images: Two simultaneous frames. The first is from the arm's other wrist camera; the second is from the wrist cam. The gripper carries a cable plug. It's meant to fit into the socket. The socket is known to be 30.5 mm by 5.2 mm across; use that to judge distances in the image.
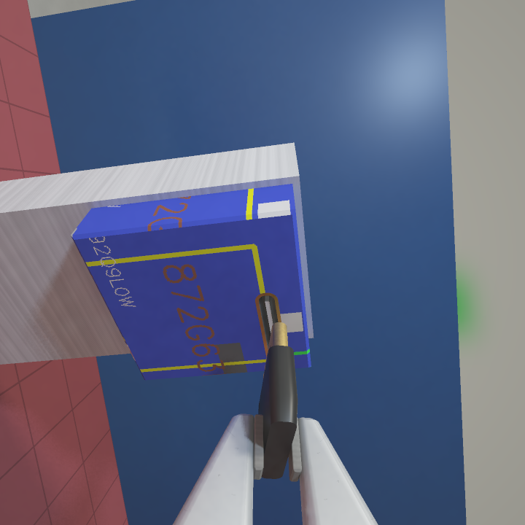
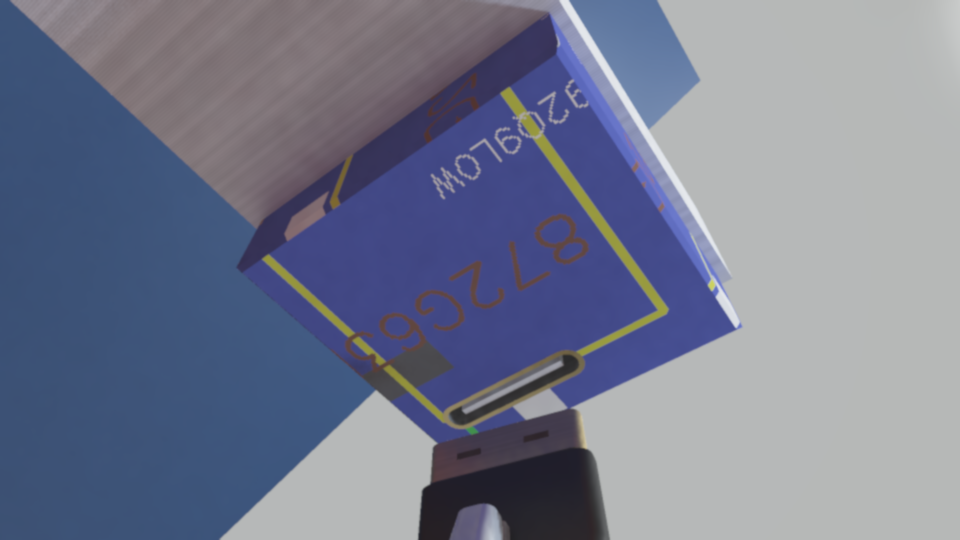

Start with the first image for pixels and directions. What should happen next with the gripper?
Twist the cable plug 14° anticlockwise, as seen from its back end. Move the cable plug 0.7 mm to the left and 2.0 mm nearer to the camera. Then slide it straight in.
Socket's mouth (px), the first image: (271, 329)
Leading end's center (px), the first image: (274, 354)
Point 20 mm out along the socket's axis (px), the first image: (272, 378)
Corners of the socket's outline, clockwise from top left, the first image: (257, 296), (273, 295), (283, 357), (269, 358)
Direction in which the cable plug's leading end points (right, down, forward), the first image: [0.00, -0.59, 0.81]
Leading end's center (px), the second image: (505, 432)
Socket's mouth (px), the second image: (511, 391)
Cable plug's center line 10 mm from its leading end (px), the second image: (507, 477)
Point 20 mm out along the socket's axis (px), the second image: (515, 474)
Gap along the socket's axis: 9.3 mm
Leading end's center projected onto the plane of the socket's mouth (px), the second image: (504, 396)
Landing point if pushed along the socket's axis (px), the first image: (273, 333)
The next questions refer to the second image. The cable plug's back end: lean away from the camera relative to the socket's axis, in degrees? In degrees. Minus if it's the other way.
1
